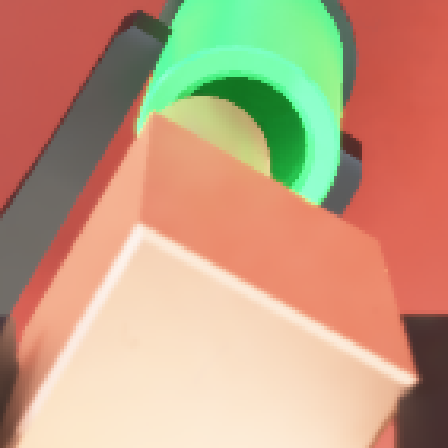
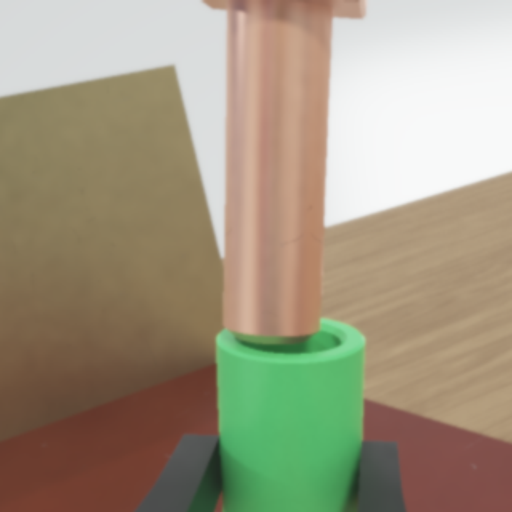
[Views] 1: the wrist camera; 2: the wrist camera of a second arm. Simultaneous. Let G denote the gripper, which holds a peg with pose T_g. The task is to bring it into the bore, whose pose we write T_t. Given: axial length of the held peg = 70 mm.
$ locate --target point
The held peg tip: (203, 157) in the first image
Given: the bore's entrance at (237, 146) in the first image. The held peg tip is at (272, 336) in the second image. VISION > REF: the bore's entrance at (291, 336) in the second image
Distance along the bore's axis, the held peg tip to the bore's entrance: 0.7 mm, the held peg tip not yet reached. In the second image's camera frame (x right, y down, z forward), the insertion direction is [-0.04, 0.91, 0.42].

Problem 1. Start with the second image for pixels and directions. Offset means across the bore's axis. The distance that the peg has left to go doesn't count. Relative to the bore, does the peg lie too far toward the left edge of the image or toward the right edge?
It lies too far toward the left edge.
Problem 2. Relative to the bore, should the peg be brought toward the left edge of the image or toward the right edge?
It should be brought toward the right edge.
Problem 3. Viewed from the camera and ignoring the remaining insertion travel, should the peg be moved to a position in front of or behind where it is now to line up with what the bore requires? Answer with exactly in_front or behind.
behind
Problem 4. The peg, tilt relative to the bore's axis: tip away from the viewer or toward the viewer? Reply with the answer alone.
toward
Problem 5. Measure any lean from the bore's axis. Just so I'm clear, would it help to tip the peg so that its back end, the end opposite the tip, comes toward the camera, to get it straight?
Yes
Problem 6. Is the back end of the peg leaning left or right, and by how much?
Right, 2°
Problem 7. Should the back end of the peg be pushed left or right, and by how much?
Left, 2°
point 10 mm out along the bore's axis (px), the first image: (230, 181)
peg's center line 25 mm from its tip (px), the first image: (202, 231)
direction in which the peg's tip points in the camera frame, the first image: [-0.10, -0.35, 0.93]
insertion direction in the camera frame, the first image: [-0.02, -0.42, 0.91]
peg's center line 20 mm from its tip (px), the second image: (276, 174)
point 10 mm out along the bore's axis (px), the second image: (291, 260)
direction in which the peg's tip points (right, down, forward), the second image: [-0.06, 0.95, 0.32]
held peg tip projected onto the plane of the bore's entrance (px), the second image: (272, 341)
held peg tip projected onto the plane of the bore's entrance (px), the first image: (204, 155)
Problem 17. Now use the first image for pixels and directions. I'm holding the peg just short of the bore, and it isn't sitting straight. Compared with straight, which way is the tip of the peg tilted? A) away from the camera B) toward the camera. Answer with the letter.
A
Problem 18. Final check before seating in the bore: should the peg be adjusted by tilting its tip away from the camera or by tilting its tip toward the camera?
It should be adjusted by tilting its tip 5° toward the camera.
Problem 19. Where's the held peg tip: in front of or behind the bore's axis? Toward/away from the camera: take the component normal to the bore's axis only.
behind
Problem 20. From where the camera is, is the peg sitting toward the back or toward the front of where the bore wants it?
back
